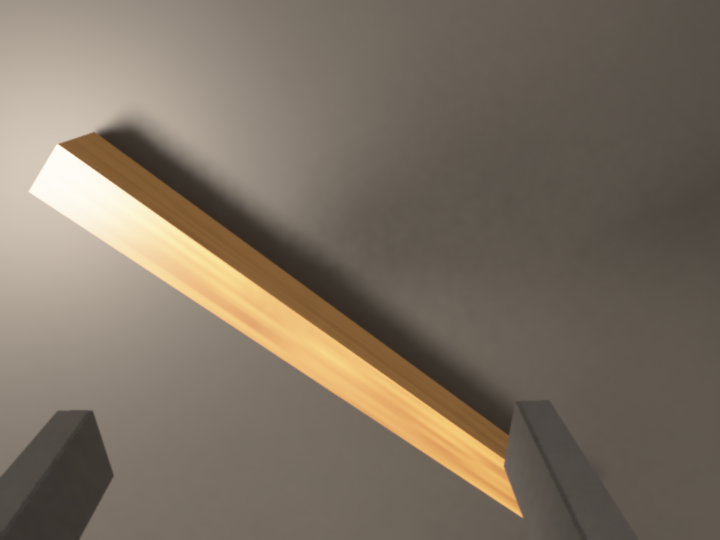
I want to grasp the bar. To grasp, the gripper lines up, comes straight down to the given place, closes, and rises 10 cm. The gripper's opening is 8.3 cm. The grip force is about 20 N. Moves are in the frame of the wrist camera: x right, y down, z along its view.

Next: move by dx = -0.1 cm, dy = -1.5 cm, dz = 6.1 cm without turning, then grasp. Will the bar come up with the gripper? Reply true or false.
true

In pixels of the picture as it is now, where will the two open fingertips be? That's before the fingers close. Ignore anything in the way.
(202, 332) and (449, 328)

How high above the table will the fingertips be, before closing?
0.7 cm

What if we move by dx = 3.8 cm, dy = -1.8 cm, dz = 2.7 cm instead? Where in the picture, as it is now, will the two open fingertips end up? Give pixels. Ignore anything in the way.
(306, 336) and (620, 330)
